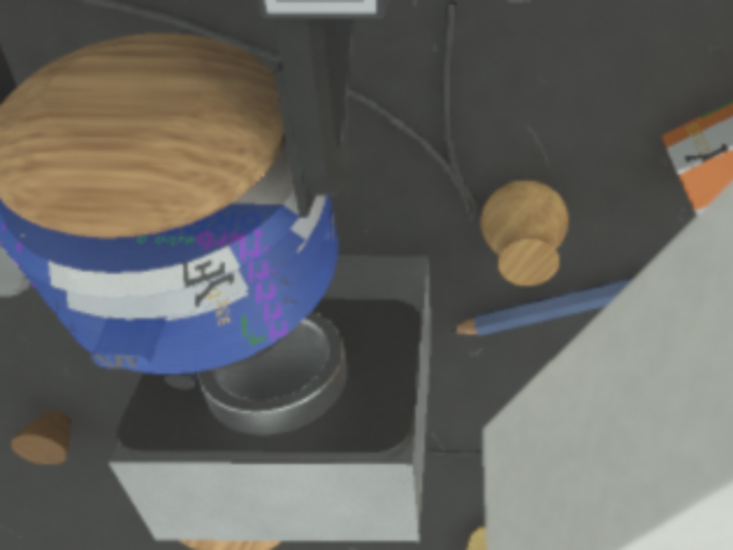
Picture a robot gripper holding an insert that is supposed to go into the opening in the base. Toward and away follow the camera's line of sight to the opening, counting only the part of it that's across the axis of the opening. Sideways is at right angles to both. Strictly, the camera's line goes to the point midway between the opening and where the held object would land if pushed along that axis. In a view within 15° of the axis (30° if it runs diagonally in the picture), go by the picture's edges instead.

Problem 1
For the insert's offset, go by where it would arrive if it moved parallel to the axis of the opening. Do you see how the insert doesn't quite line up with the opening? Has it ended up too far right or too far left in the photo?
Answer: It's ended up too far left.
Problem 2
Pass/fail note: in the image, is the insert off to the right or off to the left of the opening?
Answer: Off to the left
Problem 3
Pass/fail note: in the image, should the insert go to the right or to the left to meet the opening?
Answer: To the right
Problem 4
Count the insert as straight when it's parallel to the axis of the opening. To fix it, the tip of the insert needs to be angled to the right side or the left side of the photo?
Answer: It needs to be angled to the left side.
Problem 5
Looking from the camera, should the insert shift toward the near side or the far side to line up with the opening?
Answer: Far side
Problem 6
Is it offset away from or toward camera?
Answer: Toward
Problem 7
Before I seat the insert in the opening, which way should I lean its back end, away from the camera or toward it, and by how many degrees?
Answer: Away from the camera, by 10 degrees.
